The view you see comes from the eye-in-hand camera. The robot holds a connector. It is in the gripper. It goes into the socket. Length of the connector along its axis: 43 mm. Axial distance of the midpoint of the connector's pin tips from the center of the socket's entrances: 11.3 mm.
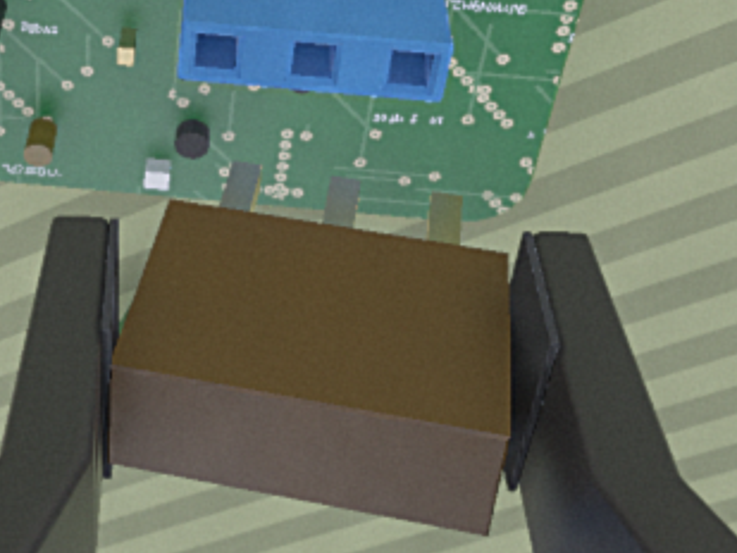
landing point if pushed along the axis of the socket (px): (341, 129)
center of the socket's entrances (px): (313, 63)

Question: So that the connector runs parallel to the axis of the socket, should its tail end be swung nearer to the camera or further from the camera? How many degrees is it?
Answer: further, 8°

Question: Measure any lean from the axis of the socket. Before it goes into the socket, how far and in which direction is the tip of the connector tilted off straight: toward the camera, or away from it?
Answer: 8° away from the camera
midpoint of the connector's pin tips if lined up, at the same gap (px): (315, 122)

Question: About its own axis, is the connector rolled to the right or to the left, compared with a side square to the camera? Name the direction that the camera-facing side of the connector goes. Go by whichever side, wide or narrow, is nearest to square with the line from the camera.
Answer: left
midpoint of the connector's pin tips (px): (344, 190)

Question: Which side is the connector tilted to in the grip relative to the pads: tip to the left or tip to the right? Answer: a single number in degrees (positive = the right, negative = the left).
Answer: 11
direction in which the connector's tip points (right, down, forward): [0.21, -0.47, 0.86]

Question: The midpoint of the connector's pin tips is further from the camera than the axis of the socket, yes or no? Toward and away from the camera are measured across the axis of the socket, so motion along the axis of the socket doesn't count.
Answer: yes

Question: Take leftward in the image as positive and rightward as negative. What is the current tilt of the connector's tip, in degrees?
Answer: -8°

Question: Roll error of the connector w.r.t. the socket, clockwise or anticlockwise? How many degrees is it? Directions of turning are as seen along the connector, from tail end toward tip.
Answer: anticlockwise, 2°
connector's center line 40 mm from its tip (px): (302, 431)
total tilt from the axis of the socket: 11°
